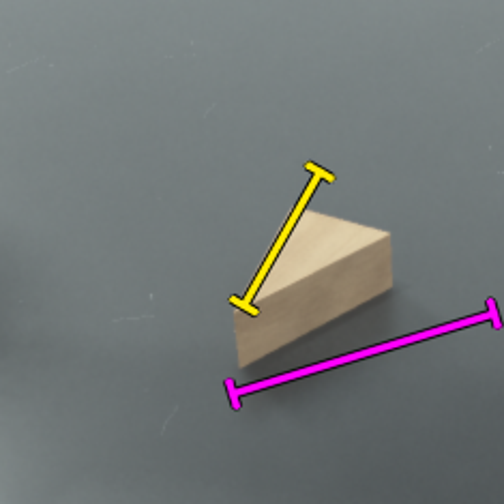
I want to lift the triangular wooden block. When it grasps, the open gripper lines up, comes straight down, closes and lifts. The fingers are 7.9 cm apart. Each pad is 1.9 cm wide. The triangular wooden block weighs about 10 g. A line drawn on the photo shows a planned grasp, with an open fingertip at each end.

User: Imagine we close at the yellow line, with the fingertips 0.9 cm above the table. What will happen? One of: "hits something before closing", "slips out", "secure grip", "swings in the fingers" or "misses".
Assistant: hits something before closing
